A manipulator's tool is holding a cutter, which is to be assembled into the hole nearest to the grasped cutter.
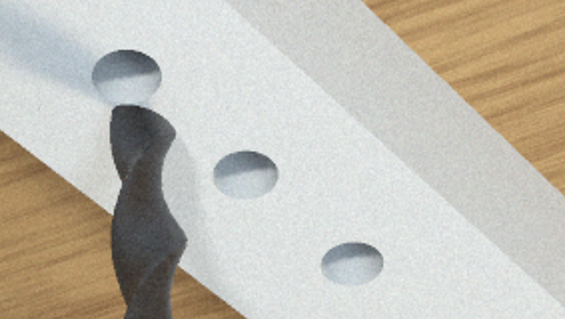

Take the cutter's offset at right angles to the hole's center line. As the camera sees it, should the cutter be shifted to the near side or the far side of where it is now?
the near side

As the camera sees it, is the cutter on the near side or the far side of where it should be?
the far side

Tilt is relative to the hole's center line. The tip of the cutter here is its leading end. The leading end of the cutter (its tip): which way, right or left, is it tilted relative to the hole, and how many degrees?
Left, 2°

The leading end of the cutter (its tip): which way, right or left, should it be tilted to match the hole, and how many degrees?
Right, 2°

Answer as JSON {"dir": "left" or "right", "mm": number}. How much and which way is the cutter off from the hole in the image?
{"dir": "right", "mm": 2}

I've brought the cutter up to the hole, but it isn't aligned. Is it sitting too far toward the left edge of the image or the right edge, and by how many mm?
The right edge, 2 mm

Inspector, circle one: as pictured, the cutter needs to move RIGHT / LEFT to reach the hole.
Left

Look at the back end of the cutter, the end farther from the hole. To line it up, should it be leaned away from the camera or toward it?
Away
